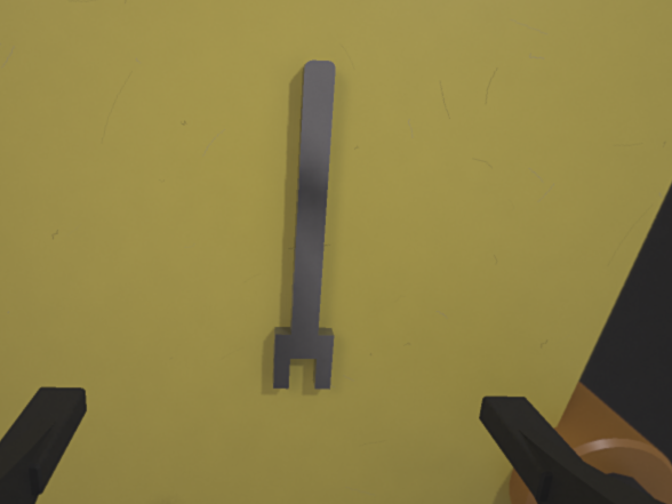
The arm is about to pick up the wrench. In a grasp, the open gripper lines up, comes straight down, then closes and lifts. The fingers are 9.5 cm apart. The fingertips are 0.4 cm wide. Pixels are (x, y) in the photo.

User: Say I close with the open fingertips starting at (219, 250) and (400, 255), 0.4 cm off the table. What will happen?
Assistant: It's held firmly, and lifts cleanly.
